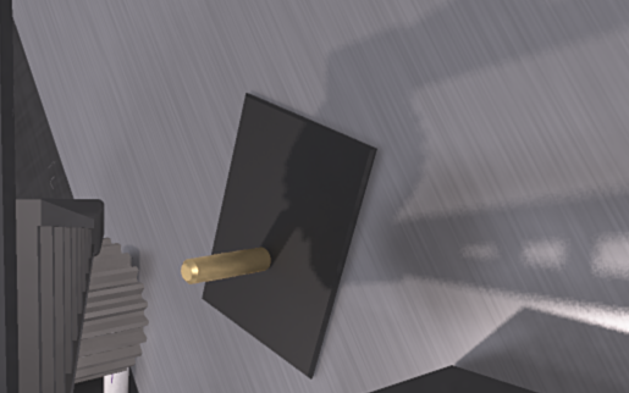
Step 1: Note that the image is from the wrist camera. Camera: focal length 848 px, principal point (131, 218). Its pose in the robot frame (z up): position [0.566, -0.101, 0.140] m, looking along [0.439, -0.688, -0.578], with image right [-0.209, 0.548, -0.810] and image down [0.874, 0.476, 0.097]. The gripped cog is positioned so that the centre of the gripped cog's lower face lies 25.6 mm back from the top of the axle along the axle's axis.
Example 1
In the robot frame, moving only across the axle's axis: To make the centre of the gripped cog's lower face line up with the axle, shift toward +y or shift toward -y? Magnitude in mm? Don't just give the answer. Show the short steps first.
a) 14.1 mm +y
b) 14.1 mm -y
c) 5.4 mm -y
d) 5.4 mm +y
Move toward the bottom of the picture ≈ -3.9 mm, along [0.78, 0.62, 0.00]
Move further from the camera ≈ 3.8 mm, along [0.62, -0.78, 0.00]
y: -3.9 × 0.62 + 3.8 × -0.78 = -5.4 mm
Answer: c

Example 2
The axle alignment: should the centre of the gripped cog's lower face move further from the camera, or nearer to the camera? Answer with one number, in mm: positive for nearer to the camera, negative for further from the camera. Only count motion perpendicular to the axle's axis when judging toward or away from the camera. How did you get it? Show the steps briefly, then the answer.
Leading end at (107, 304), axle at (186, 272)
Gap along the axis ≈ 25.6 mm
Pushed straight on, it lands at (199, 286)
Its miss has a component of 10.4 px nearer to the camera
Scale that way ≈ 2.72 px/mm
Offset = 10.4 / 2.72 = 3.8 mm
Answer: -3.8

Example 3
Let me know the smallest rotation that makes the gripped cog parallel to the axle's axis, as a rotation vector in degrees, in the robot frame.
[0, 0, 0]

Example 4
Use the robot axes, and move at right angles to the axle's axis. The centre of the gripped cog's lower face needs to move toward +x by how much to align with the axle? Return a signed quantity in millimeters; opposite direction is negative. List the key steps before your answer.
Move toward the bottom of the picture ≈ -3.9 mm, along [0.78, 0.62, 0.00]
Move further from the camera ≈ 3.8 mm, along [0.62, -0.78, 0.00]
x: -3.9 × 0.78 + 3.8 × 0.62 = -0.7 mm
Answer: -0.7

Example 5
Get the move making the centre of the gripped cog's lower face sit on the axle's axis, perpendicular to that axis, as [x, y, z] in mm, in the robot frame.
[-0.7, -5.4, 0.0]

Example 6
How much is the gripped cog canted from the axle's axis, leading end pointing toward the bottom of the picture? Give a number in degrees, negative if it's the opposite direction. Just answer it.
0

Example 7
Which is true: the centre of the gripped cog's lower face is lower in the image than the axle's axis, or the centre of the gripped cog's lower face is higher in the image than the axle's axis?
Lower

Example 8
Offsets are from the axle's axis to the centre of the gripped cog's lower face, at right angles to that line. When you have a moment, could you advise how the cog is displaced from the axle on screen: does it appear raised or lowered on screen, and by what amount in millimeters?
Lowered, 3.9 mm

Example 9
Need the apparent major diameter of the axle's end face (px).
18 px

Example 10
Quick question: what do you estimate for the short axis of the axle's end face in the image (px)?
11 px

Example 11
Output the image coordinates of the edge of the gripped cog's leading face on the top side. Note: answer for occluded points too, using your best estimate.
(97, 244)

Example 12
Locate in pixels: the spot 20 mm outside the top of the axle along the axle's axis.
(116, 284)

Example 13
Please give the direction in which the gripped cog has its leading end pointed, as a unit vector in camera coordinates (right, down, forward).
[0.81, -0.09, 0.58]

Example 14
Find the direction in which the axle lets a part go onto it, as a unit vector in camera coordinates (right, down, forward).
[0.81, -0.10, 0.58]
